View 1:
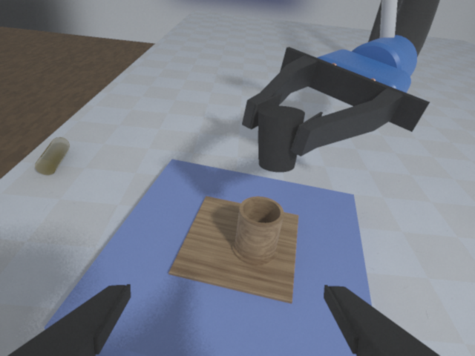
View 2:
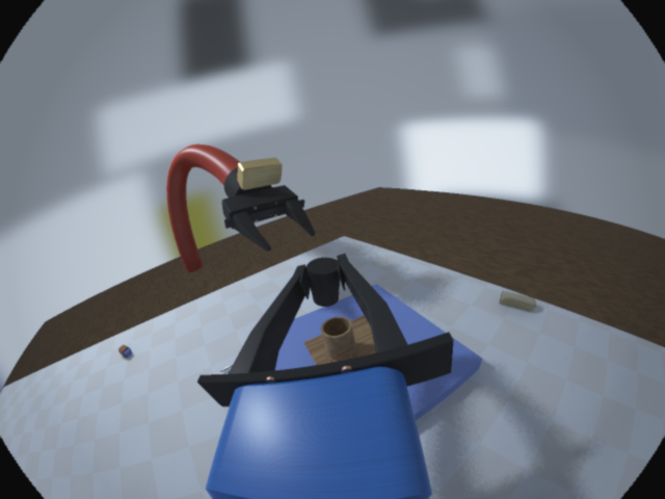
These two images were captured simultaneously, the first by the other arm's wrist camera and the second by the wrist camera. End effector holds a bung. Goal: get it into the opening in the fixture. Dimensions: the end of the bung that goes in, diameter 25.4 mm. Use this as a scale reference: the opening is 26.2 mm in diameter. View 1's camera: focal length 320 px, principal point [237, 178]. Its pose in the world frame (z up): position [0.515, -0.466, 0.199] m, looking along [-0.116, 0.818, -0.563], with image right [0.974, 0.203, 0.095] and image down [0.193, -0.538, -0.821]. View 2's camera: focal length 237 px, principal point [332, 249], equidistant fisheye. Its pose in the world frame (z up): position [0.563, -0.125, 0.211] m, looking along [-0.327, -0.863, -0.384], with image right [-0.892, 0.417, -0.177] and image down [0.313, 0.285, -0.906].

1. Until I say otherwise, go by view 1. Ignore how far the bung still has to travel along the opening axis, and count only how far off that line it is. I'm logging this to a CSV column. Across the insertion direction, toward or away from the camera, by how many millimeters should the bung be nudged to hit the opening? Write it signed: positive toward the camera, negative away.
2
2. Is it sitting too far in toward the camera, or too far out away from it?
Too far out away from it
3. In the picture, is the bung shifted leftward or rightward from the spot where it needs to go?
It's shifted rightward.
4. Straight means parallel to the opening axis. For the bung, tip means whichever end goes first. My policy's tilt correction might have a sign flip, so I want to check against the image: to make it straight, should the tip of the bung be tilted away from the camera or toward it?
The tip should be tilted away from the camera.
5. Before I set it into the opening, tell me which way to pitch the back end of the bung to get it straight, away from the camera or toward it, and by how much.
Toward the camera by 7°
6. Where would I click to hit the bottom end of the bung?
[276, 164]
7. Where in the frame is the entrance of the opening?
[261, 210]
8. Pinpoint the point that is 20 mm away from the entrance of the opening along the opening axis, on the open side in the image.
[265, 186]
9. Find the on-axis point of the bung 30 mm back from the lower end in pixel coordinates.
[281, 118]
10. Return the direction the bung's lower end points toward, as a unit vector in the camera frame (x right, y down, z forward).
[-0.03, 0.89, 0.45]
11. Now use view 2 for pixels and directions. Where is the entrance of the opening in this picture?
[336, 326]
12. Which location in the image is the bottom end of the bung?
[325, 298]
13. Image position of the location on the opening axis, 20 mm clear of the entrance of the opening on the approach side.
[332, 310]
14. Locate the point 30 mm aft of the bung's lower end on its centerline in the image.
[323, 269]
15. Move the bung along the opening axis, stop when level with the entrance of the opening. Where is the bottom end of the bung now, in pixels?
[333, 329]
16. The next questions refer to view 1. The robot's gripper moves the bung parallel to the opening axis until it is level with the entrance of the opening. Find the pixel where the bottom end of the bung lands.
[267, 209]
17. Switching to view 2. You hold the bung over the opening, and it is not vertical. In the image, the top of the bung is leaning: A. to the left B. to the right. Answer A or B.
B
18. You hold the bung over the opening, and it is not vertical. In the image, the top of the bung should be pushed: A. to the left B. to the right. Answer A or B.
A
